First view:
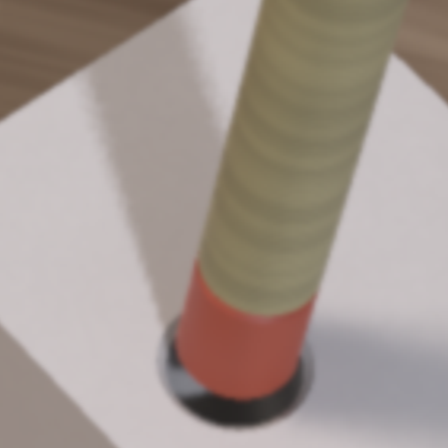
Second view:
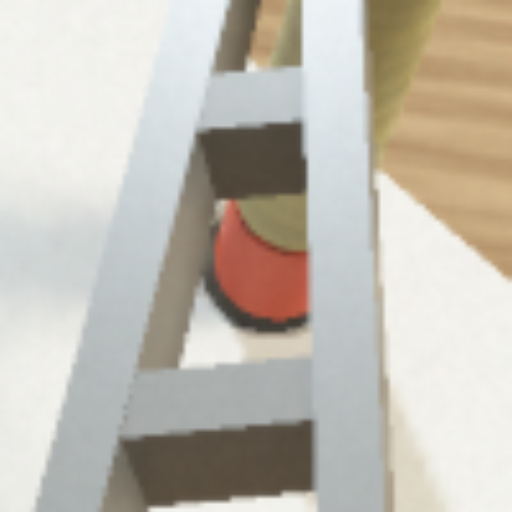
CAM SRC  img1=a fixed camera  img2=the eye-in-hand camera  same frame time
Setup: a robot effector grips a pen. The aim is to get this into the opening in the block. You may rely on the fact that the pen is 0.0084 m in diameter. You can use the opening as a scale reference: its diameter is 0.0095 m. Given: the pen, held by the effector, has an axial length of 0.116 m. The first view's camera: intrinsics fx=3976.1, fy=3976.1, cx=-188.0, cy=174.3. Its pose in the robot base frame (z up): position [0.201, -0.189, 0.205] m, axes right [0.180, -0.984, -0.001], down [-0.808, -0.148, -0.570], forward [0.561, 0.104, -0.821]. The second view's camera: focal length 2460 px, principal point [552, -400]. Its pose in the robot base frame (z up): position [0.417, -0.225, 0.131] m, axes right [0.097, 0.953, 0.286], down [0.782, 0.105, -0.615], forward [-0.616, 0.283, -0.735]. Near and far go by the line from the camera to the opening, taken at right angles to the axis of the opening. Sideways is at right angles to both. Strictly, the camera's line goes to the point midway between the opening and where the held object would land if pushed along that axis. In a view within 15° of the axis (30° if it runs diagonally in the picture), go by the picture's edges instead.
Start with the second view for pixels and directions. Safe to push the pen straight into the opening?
No. Tilt the pen's tail end 3° right, pivoting on its leading end. Then push it straight in.
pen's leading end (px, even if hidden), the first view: [235, 352]
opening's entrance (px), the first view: [235, 363]
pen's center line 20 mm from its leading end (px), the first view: [280, 190]
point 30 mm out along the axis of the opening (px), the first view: [277, 106]
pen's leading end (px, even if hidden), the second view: [274, 265]
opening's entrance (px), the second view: [270, 262]
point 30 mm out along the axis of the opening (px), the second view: [373, 50]
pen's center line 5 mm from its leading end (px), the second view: [285, 234]
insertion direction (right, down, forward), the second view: [-0.29, 0.61, 0.74]
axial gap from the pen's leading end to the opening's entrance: 0.6 mm
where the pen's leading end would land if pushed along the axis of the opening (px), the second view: [272, 269]
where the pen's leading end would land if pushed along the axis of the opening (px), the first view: [234, 357]
